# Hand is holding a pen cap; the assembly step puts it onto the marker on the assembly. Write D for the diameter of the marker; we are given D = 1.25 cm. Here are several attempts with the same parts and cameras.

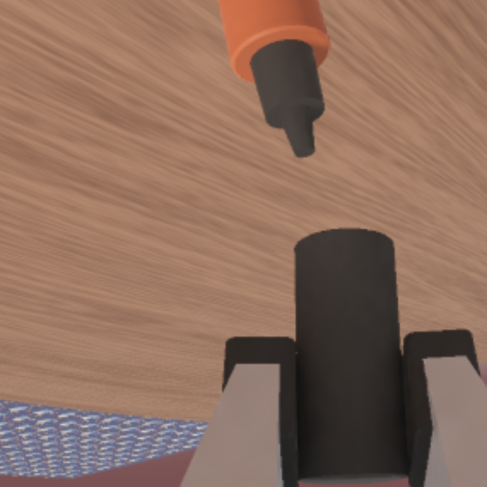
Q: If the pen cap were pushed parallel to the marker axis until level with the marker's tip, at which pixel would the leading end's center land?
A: (321, 156)

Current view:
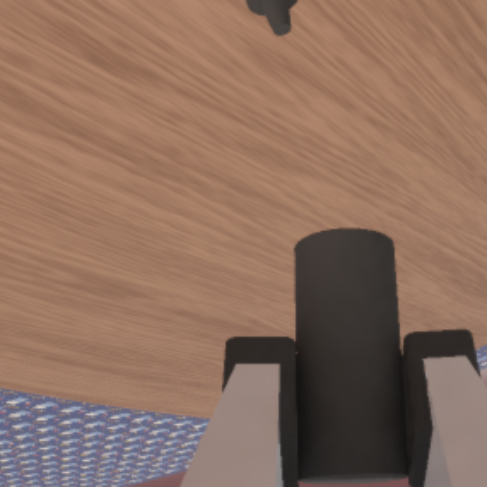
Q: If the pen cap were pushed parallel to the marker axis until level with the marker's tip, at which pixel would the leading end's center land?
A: (282, 29)

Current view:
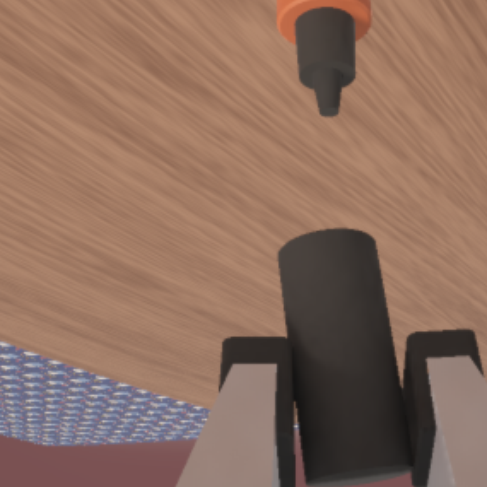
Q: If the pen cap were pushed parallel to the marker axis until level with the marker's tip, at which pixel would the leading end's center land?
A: (320, 108)

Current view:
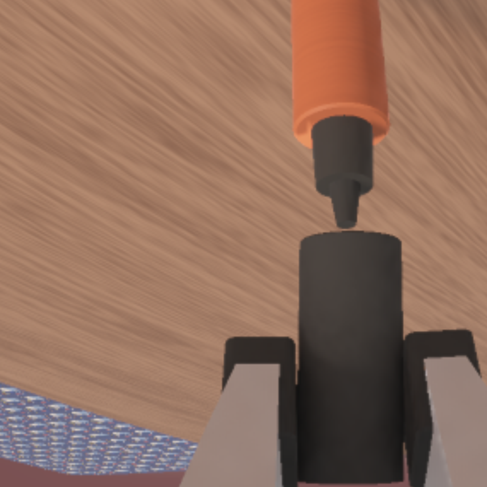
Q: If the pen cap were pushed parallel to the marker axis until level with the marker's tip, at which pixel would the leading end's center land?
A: (348, 192)

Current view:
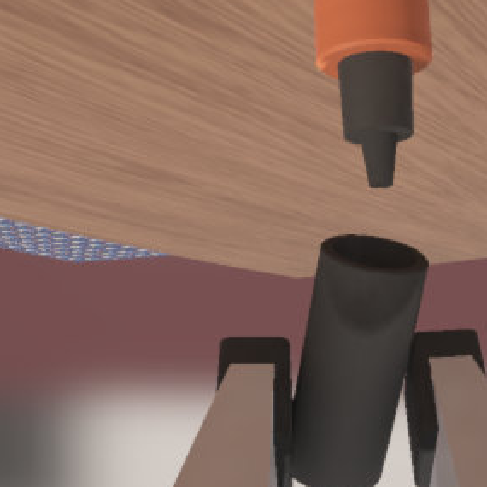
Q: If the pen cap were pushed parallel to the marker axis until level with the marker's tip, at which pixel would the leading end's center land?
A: (372, 186)

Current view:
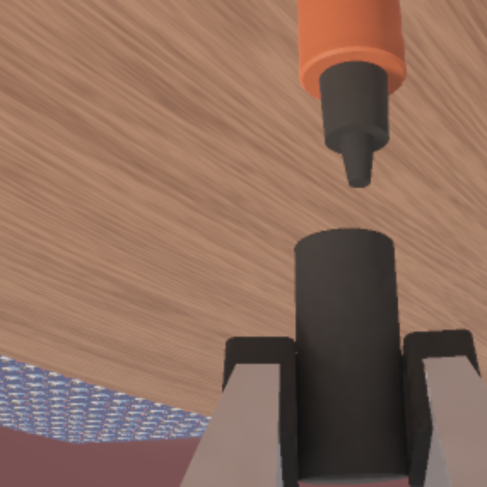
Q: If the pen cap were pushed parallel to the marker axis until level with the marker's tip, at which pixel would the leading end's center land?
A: (342, 205)

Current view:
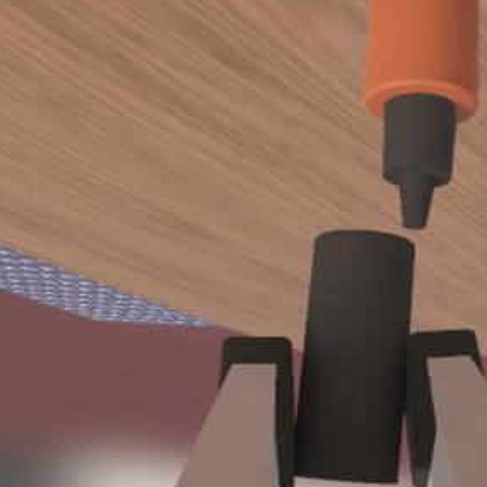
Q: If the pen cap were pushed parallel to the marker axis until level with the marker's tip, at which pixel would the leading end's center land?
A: (365, 240)

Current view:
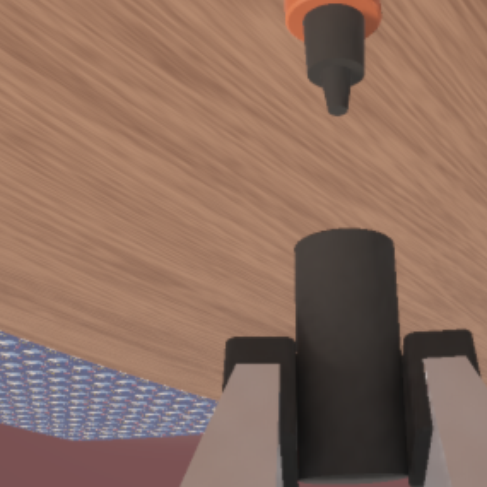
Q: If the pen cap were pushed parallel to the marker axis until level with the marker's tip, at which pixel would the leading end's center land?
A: (338, 111)
